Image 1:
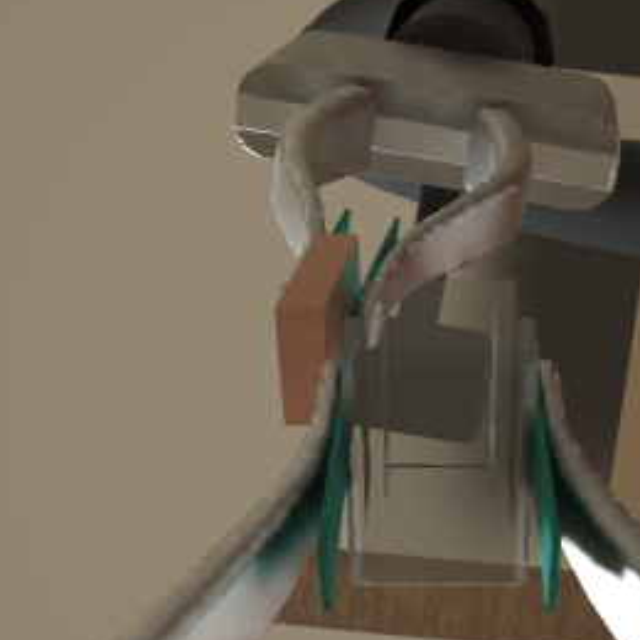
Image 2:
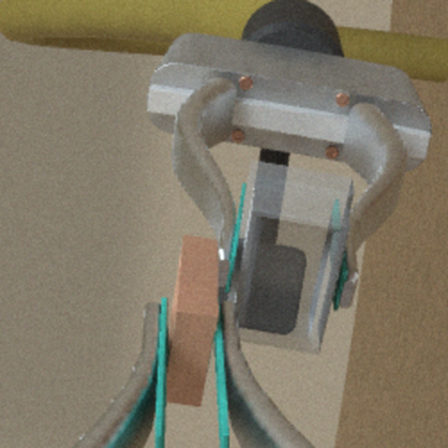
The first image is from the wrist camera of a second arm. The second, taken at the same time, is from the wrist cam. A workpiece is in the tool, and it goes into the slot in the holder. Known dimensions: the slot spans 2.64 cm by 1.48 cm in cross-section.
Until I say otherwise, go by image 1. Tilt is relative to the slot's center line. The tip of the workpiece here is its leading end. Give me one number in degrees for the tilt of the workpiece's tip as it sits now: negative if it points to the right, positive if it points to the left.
+4.9°

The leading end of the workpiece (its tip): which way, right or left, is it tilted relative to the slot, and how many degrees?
Left, 4.9°

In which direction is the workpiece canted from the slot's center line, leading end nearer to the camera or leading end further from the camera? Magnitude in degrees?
Nearer, 3.1 degrees

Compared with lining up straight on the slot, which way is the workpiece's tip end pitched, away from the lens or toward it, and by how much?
Toward the lens, 3.1°

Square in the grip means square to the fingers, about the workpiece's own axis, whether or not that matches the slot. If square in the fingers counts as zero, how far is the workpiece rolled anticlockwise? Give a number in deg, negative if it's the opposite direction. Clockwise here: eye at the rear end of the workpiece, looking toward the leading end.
-9.3

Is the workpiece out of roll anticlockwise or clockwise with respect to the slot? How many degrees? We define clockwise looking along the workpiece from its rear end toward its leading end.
Clockwise, 1.2 degrees

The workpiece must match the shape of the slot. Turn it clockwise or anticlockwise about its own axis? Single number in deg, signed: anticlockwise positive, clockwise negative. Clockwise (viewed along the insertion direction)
1.2
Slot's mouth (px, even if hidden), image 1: (439,380)
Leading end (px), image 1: (302,369)
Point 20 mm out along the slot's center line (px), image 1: (439,320)
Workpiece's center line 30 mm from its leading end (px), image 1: (335,295)
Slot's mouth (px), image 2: (287,285)
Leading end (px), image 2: (193,277)
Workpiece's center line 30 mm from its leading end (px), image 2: (189,347)
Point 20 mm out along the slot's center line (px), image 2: (285,334)
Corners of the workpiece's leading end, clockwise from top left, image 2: (183,234), (217,239), (203,319), (170,314)
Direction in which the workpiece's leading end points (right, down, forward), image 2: [0.06, -0.49, 0.87]
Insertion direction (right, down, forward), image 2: [0.14, -0.53, 0.84]
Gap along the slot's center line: 2 mm
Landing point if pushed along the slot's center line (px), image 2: (195,272)
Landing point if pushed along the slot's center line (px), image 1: (301,376)

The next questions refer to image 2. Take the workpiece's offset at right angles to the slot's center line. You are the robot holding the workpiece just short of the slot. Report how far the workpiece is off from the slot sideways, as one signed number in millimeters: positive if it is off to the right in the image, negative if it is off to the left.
-20 mm
